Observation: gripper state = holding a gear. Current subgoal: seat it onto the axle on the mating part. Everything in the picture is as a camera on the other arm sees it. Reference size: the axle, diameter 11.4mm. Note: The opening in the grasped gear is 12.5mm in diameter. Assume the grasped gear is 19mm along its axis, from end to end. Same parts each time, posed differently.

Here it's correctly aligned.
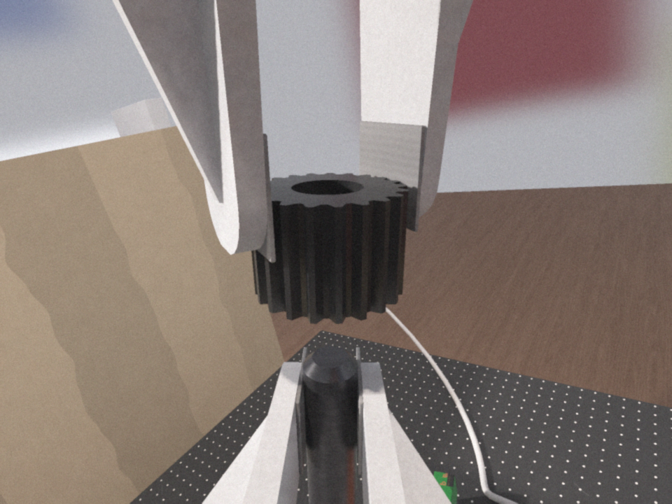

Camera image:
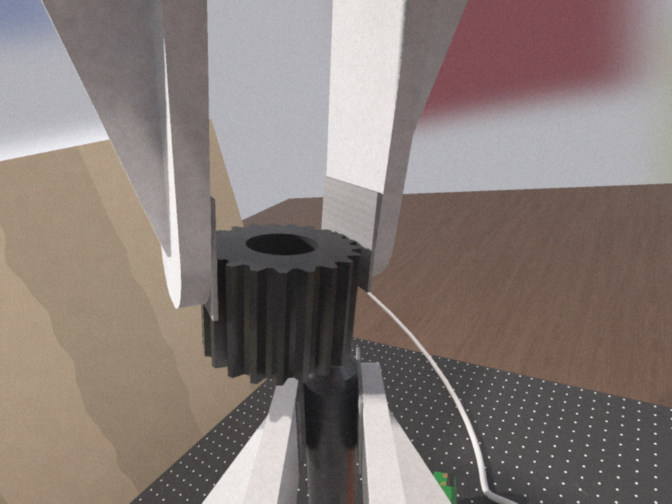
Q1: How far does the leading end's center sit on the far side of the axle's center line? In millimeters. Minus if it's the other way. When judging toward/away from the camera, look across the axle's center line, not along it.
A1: -3.0

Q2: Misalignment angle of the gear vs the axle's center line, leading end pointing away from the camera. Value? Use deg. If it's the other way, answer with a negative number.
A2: -2

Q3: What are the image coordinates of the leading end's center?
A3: (279, 339)

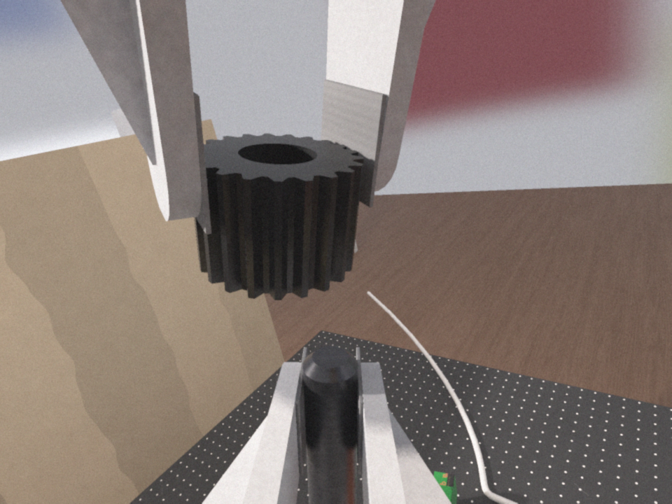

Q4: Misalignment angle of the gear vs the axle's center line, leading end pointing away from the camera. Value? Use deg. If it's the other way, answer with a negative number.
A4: 8

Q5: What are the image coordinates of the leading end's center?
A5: (278, 256)

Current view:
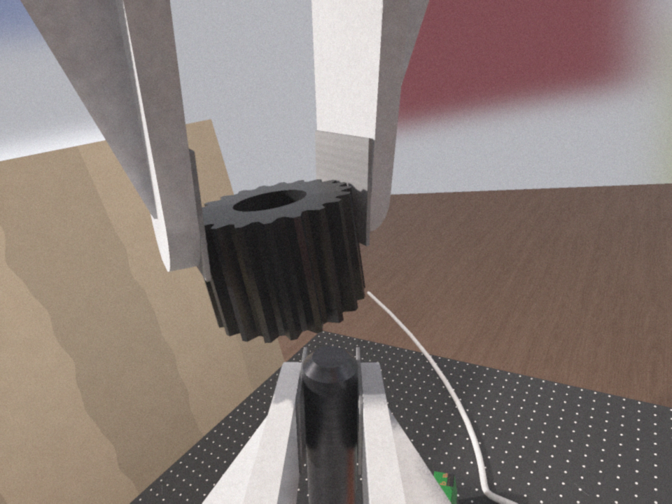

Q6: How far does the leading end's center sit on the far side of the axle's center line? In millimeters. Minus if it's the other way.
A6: -1.8

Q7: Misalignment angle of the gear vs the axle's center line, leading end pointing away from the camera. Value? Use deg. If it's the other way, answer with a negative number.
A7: 0

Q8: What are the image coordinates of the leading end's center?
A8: (291, 298)
